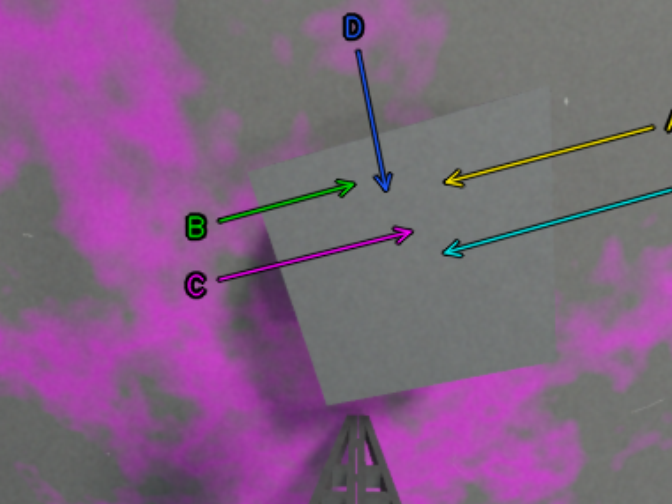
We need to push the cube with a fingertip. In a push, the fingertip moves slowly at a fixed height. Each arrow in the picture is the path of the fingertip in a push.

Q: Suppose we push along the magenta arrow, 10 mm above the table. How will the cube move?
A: It slides along with almost no turn.
